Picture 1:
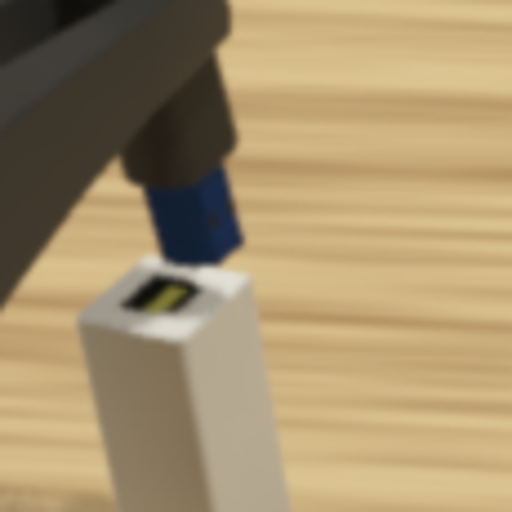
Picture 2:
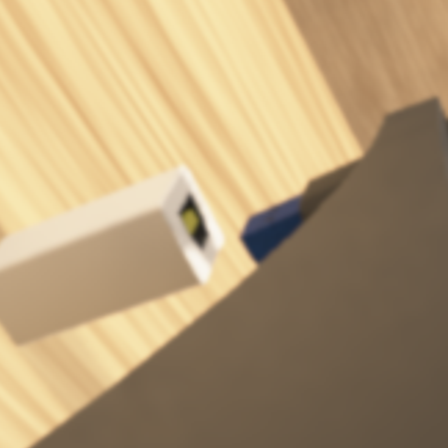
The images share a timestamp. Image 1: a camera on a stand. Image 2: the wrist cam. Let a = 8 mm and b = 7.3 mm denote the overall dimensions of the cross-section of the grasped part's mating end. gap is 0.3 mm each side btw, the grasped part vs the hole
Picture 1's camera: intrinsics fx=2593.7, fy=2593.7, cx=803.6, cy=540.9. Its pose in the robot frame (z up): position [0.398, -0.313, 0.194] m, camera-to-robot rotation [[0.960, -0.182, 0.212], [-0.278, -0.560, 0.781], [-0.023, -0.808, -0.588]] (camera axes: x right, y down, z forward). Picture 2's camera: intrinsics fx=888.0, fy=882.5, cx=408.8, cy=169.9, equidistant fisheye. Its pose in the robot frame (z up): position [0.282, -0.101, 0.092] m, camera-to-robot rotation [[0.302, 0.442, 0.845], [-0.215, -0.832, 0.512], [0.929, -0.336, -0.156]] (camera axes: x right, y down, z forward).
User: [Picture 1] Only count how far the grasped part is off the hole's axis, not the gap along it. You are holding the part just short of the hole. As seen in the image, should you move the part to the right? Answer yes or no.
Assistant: No
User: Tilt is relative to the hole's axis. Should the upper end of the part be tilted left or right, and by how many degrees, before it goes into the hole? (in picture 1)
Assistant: Right, 4.3 degrees
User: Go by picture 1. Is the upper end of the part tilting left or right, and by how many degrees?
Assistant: Left, 4.3 degrees
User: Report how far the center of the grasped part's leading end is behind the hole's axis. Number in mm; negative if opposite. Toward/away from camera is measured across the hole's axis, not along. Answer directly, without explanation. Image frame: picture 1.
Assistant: -4
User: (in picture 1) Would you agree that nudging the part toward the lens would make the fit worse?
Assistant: Yes
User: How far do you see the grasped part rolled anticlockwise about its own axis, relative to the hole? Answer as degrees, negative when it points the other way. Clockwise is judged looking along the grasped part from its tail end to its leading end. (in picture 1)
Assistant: -1.3
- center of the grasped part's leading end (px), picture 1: [207, 252]
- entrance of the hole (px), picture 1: [163, 295]
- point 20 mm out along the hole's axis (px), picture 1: [134, 148]
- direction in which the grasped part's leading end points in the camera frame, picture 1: [0.10, 0.81, 0.58]
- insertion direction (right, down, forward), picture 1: [0.02, 0.81, 0.59]
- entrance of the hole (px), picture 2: [194, 222]
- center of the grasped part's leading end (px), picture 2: [253, 245]
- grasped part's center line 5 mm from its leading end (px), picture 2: [279, 234]
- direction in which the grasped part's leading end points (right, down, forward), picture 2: [-0.90, 0.40, 0.20]
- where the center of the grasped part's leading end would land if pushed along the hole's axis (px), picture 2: [215, 258]
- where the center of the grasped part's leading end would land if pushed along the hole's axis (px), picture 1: [216, 305]
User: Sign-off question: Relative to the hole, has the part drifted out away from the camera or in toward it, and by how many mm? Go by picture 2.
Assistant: Out away from the camera, 3 mm
